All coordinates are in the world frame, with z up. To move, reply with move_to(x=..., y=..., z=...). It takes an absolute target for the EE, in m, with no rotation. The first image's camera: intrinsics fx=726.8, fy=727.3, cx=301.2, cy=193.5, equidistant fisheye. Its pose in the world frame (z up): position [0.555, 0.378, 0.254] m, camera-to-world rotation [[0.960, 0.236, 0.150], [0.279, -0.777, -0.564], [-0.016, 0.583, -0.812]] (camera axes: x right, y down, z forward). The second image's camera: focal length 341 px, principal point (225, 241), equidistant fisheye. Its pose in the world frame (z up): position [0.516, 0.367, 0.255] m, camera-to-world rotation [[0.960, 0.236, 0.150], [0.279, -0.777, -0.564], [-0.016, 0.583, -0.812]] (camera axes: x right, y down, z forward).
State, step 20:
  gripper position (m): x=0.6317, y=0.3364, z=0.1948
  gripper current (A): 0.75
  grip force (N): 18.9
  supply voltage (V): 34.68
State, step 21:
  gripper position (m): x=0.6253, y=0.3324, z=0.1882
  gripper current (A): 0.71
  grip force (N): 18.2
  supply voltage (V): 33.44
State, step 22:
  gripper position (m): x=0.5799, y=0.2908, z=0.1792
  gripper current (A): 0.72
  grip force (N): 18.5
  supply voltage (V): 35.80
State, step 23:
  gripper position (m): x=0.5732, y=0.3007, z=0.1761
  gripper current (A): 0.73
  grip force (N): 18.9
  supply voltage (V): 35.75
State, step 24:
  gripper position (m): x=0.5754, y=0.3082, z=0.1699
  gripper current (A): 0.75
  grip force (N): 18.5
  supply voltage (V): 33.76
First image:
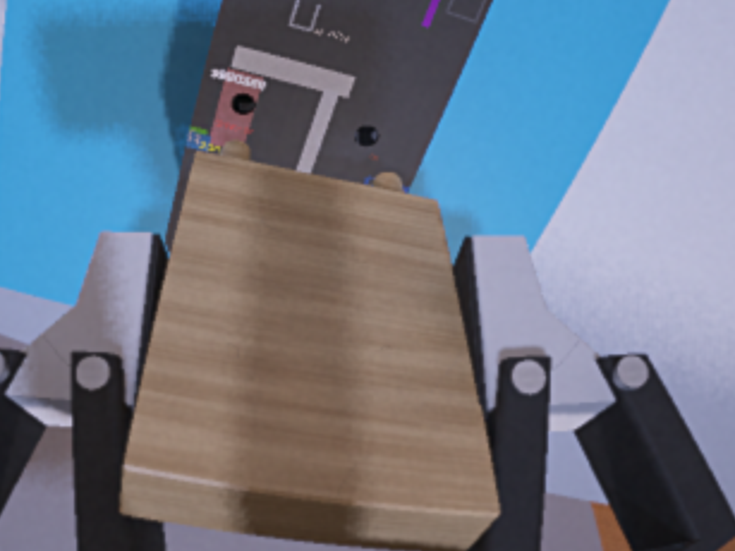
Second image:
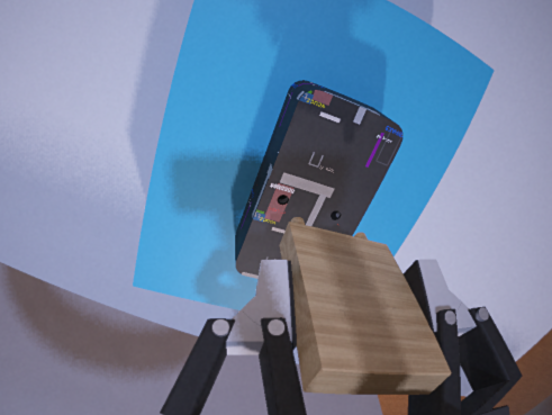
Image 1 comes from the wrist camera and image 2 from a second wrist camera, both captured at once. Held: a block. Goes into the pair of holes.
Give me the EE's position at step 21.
x=0.6253, y=0.3324, z=0.1882
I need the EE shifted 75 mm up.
move_to(x=0.5754, y=0.3082, z=0.2449)
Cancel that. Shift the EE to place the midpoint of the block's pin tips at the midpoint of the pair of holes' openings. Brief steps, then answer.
Now at x=0.5754, y=0.3082, z=0.1699
Move by x=0.0003, y=-0.0069, z=-0.0293
x: 0.5754 + 0.0003 = 0.5757
y: 0.3082 - 0.0069 = 0.3013
z: 0.1699 - 0.0293 = 0.1406
Answer: move_to(x=0.5757, y=0.3013, z=0.1406)
